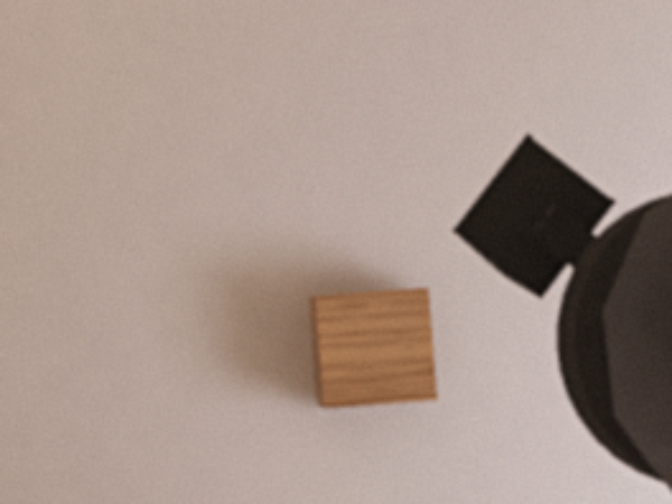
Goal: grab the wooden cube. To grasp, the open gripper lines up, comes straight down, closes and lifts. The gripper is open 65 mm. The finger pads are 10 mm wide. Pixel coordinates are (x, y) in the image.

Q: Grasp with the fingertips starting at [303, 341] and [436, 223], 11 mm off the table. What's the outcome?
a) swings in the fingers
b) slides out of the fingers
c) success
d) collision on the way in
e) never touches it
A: d
